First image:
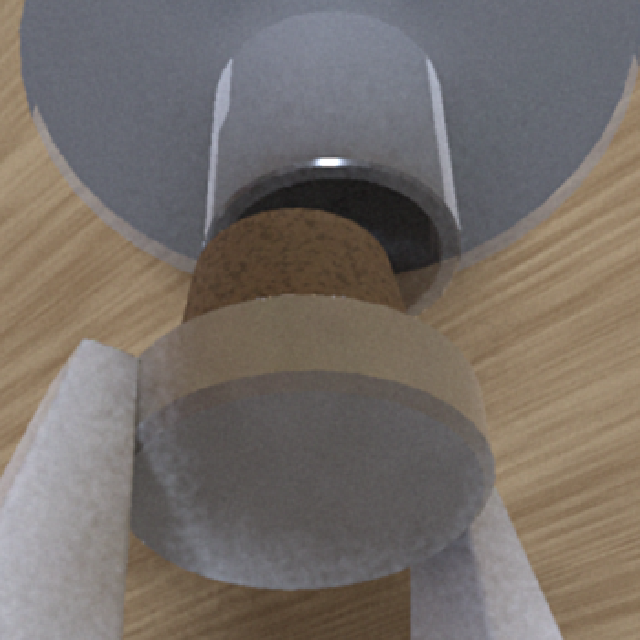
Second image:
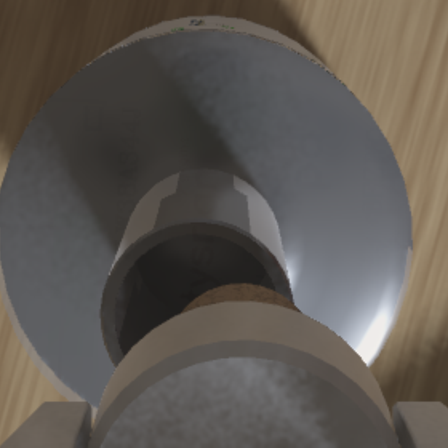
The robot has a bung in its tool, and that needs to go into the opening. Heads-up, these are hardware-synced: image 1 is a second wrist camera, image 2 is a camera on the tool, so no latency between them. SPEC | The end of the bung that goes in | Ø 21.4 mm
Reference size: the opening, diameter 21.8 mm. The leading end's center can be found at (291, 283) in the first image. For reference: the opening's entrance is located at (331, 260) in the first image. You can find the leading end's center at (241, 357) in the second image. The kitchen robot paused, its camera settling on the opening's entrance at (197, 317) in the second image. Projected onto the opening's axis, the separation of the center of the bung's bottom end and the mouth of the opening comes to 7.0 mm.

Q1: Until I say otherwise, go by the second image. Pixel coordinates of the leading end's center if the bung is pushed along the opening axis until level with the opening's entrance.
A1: (240, 328)
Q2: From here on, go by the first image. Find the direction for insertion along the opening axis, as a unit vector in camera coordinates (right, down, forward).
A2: [0.02, -0.78, 0.63]
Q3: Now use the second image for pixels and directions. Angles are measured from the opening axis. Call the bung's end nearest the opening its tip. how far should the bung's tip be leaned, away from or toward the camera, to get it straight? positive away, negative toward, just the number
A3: +2.2°
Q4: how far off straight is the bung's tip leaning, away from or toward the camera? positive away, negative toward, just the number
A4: -2.2°
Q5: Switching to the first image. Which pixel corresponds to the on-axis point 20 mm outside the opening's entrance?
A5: (337, 425)
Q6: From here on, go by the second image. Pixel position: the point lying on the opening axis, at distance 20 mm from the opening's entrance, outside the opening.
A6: (190, 409)
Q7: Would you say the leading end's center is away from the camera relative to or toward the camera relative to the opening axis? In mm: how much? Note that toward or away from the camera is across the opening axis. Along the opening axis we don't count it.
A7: Away, 1.4 mm
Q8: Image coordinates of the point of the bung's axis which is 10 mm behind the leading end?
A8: (242, 410)
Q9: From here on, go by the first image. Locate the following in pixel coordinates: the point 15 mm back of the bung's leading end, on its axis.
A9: (297, 412)
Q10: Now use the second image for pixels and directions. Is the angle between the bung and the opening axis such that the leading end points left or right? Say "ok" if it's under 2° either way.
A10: ok
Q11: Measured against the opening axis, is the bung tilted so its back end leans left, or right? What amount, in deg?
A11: Left, 0.9°
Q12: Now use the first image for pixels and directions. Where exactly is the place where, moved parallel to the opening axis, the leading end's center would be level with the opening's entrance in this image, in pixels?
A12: (292, 230)
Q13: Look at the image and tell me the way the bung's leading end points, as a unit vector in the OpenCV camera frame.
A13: [-0.01, -0.76, 0.65]
